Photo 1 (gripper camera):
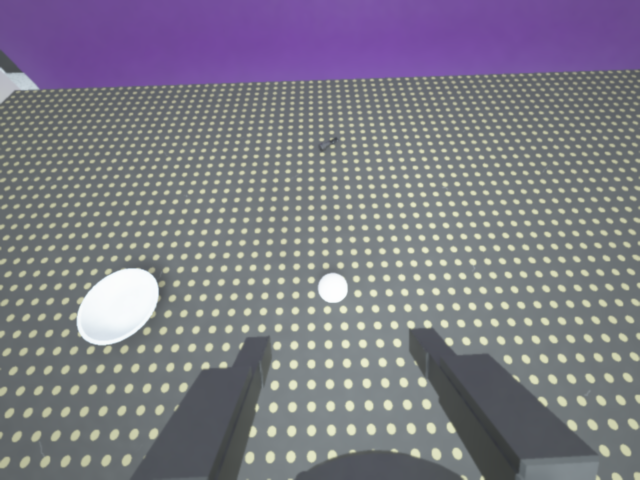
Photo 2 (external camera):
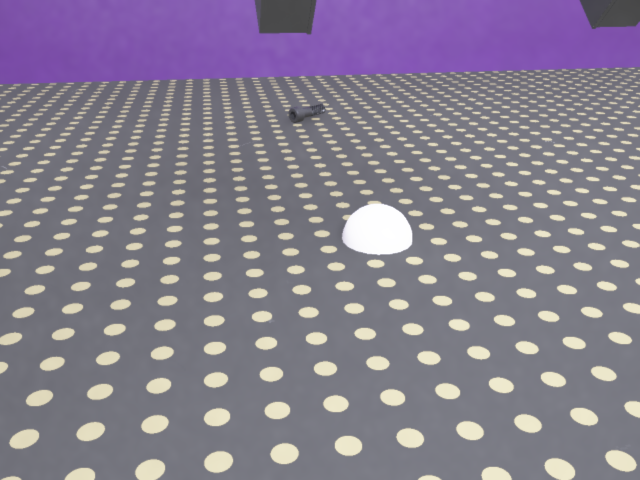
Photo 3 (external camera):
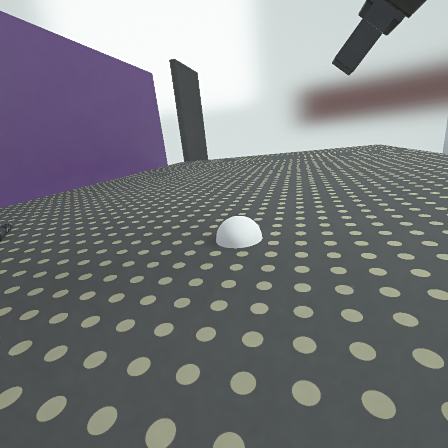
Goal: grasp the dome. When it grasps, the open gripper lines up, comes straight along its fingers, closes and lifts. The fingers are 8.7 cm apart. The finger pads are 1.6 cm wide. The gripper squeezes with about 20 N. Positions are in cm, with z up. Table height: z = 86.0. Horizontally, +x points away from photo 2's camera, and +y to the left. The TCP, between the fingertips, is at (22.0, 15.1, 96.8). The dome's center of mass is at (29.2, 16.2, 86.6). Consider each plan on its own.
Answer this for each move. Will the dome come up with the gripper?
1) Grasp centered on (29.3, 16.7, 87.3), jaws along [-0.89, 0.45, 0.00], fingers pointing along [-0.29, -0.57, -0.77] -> No.
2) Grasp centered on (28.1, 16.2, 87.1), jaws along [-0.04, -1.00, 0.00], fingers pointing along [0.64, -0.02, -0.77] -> No.
